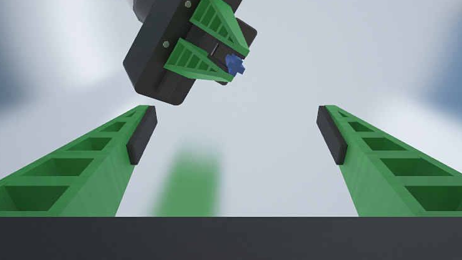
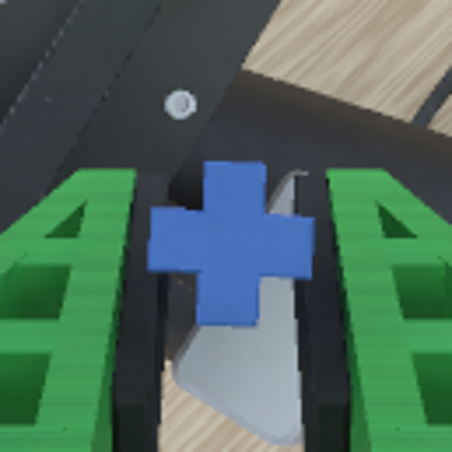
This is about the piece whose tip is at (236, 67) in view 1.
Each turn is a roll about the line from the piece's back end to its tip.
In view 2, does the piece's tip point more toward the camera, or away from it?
Away
